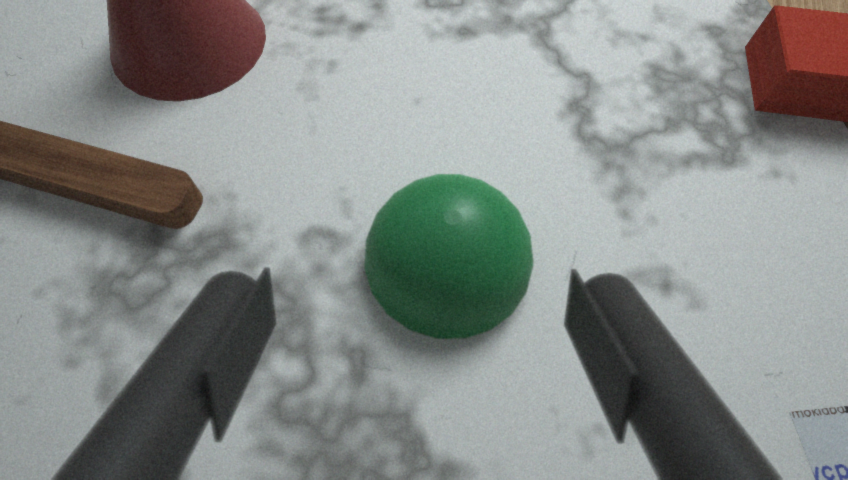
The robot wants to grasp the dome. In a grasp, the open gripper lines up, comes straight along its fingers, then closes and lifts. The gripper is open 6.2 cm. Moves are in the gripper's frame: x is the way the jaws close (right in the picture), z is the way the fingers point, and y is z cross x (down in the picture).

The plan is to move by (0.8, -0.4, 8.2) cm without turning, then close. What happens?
It slips out of the fingers as they lift.

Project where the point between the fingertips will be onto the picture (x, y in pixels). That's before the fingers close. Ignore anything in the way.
(443, 169)
